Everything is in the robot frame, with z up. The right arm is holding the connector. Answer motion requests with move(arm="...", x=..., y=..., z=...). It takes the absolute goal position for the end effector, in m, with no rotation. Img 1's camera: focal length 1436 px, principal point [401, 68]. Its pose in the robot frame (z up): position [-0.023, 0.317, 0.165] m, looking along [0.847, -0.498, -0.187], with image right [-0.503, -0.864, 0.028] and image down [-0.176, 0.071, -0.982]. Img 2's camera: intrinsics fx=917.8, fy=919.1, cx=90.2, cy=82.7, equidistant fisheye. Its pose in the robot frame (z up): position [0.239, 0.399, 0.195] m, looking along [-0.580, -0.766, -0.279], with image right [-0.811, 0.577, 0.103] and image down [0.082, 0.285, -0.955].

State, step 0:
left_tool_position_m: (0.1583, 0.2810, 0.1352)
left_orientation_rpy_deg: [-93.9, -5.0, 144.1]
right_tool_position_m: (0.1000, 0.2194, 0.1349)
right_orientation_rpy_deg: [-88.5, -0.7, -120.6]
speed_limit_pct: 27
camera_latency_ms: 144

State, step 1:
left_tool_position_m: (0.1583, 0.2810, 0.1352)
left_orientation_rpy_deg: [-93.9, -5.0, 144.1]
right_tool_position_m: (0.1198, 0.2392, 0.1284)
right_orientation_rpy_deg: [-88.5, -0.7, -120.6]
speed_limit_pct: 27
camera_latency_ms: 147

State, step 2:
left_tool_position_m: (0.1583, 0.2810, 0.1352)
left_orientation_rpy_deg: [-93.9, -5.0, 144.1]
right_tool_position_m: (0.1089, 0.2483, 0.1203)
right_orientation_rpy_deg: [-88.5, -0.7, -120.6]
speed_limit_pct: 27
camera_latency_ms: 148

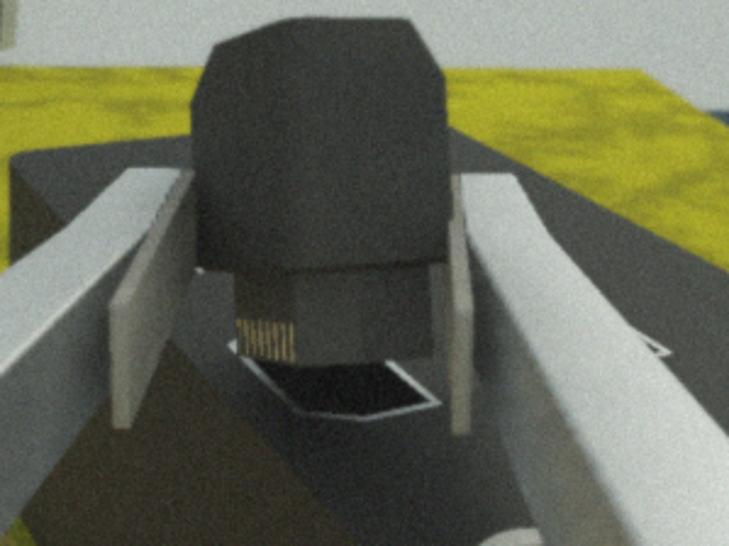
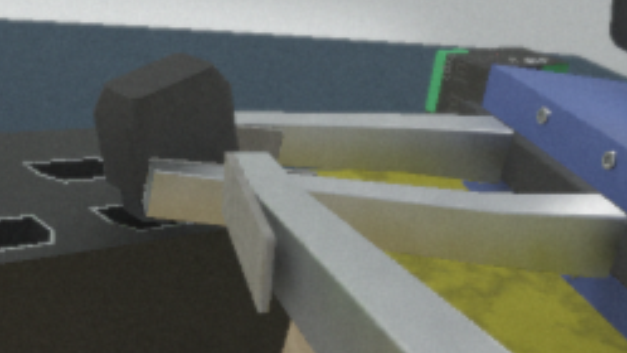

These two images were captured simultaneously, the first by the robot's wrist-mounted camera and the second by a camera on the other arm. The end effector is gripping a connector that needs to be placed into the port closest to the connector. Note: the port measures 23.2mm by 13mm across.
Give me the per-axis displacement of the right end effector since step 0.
(0.0089, 0.0289, -0.0146)
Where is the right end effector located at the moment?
(0.1089, 0.2483, 0.1203)
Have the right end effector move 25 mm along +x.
move(arm="right", x=0.1339, y=0.2483, z=0.1203)
